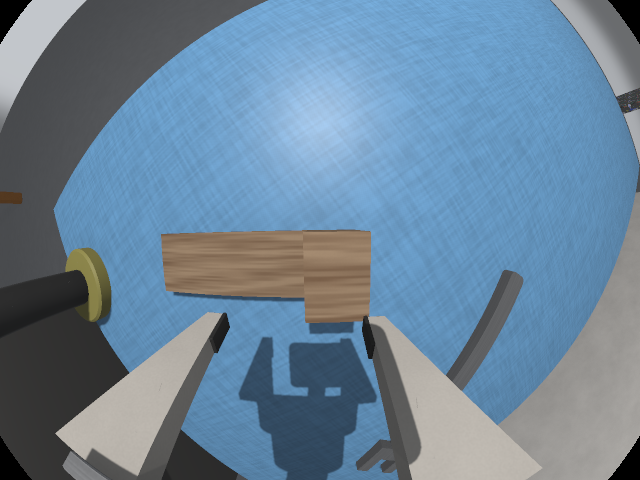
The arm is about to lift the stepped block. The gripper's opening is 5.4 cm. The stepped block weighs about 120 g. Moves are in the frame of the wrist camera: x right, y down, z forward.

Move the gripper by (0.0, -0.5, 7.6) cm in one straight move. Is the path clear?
No.

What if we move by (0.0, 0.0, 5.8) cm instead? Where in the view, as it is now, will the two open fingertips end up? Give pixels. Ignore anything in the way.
(262, 290) and (346, 291)

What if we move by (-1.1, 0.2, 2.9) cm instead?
(229, 305) and (331, 308)

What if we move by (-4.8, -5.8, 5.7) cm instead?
(195, 203) and (270, 199)

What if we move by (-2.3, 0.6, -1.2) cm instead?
(168, 336) and (300, 351)

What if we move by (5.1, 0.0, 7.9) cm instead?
(338, 285) and (409, 283)

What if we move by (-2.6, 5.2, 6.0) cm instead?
(232, 356) and (306, 361)

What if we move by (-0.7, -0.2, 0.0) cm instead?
(214, 314) and (346, 319)

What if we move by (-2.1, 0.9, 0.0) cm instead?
(189, 333) and (310, 344)
